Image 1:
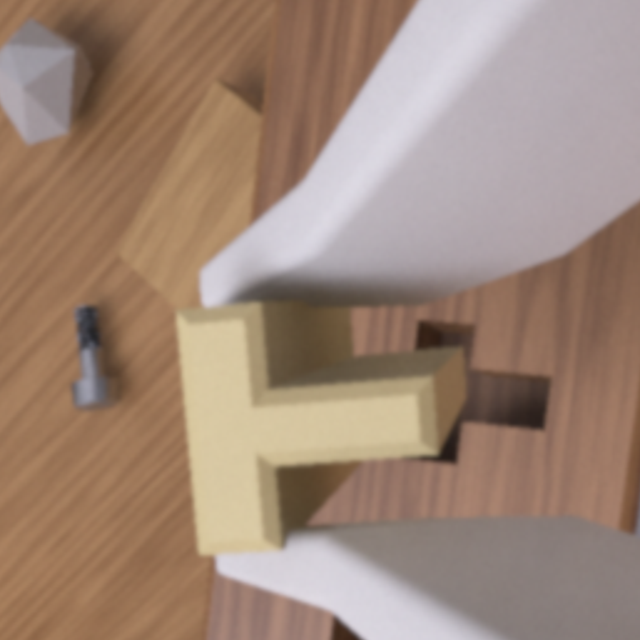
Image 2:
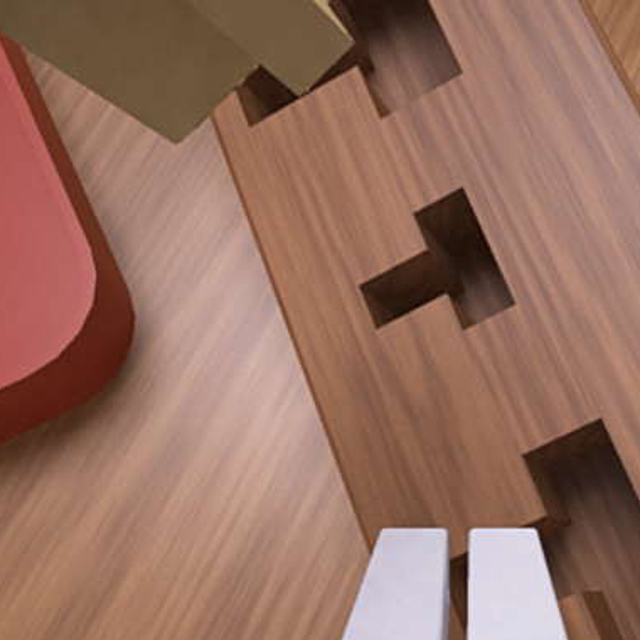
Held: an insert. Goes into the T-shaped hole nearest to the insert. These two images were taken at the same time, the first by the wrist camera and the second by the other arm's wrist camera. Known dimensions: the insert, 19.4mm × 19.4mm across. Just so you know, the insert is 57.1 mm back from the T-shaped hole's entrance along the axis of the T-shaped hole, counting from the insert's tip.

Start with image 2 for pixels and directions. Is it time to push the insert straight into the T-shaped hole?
Not yet. Tilt the insert's back end 10 degrees to the right and 2 degrees toward the bottom of the picture, pivoting on its tip. Twist it 10 degrees clockwise, as seen from its back end. Shift the insert 1.5 mm to the left and 1.6 mm toward the bottom of the picture. Then guide it straight in.
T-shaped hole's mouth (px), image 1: (477, 396)
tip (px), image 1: (382, 378)
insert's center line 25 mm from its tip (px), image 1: (359, 393)
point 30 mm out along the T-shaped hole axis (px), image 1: (441, 385)
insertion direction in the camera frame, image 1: [0.34, -0.05, 0.94]
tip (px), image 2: (244, 62)
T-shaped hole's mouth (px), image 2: (427, 276)
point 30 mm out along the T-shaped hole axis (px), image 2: (347, 196)
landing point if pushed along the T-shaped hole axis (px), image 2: (436, 265)
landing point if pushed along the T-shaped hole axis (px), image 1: (464, 400)
